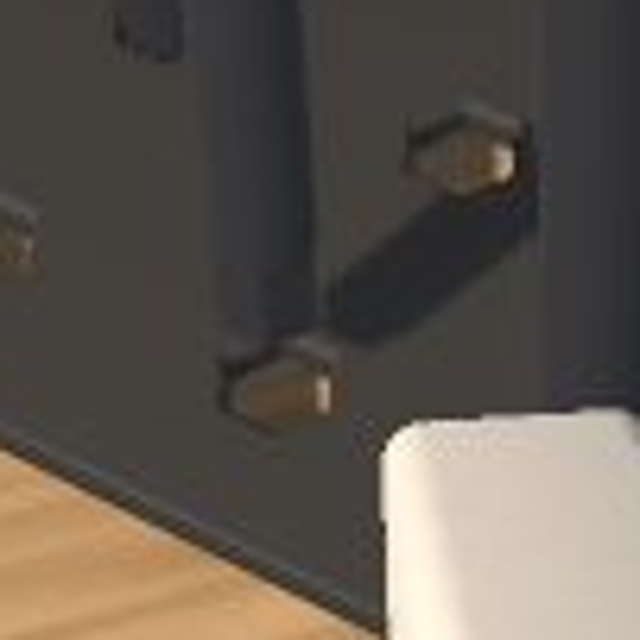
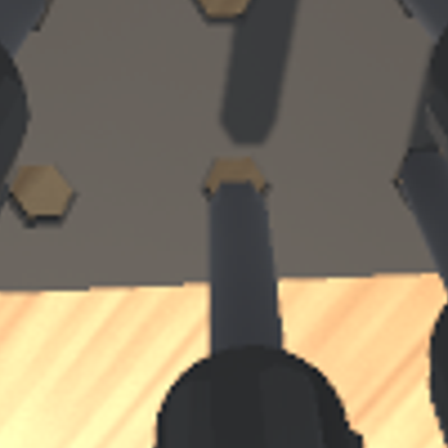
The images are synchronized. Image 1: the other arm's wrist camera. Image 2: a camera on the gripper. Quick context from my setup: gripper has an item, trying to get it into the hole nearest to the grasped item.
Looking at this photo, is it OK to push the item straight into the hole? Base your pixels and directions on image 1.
Yes. It's lined up and straight, so push it straight in.
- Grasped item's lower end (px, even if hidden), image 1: (270, 311)
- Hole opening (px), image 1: (278, 380)
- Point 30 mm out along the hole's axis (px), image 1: (256, 134)
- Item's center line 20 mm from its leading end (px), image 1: (255, 143)
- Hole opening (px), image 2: (236, 186)
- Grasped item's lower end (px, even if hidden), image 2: (237, 205)
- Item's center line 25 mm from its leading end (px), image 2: (240, 256)
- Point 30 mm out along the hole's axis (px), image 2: (239, 244)
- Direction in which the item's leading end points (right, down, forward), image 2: [-0.11, -0.45, 0.88]
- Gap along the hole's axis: 9 mm
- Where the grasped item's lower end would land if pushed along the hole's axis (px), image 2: (236, 188)
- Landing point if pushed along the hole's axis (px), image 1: (277, 382)
